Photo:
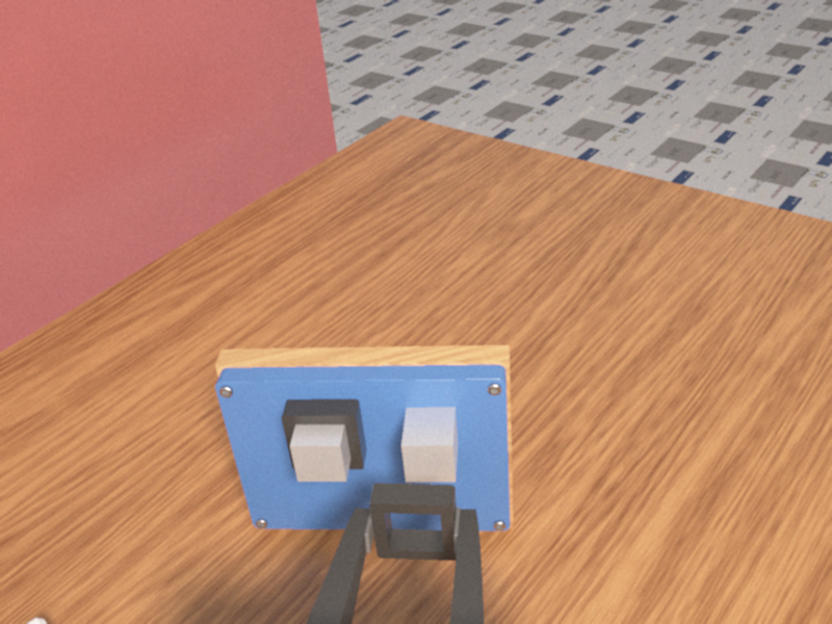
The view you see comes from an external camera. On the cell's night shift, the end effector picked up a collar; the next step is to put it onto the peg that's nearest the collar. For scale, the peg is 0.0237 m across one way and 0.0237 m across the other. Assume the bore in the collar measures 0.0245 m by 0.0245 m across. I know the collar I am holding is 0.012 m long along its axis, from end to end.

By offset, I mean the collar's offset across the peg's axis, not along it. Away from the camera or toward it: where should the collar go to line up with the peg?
Toward it

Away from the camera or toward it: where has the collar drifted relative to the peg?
Away from it

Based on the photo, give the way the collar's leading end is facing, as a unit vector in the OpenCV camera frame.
[0.11, -0.59, 0.80]

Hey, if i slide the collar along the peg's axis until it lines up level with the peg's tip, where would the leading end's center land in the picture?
[420, 472]

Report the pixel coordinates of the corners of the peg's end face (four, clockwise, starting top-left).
[401, 445], [452, 445], [455, 482], [405, 481]

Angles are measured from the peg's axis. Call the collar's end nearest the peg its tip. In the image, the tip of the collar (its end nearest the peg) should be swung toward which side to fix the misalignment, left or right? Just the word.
left

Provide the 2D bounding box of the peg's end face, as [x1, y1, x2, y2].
[401, 445, 455, 482]

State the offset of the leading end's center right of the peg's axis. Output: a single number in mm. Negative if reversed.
-3.4

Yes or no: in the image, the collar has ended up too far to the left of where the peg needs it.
Yes

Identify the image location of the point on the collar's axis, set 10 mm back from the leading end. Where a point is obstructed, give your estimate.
[414, 528]

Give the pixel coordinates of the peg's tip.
[428, 464]

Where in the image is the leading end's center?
[416, 511]

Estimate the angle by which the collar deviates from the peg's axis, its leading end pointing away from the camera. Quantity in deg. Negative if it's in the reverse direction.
0

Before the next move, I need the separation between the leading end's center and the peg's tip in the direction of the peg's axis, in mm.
24.0 mm
